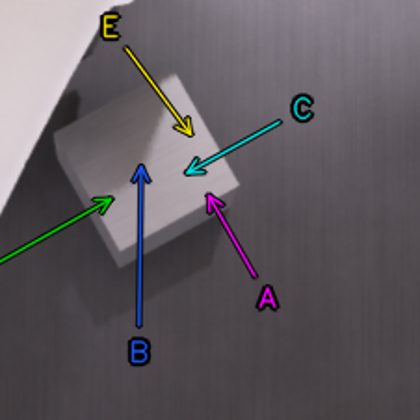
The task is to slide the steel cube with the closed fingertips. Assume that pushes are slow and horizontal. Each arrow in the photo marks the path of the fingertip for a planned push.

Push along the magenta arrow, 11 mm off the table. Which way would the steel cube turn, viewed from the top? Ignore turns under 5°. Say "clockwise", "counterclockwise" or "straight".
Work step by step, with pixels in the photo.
The push goes from (255, 276) to (208, 195).
In the photo, it goes mostly up.
The center of mass is at (144, 171). Projected to the push's height, it's at (144, 177).
The push's line passes right of the center of mass.
Pushing up, right of the center of mass, turns it counterclockwise.
Answer: counterclockwise
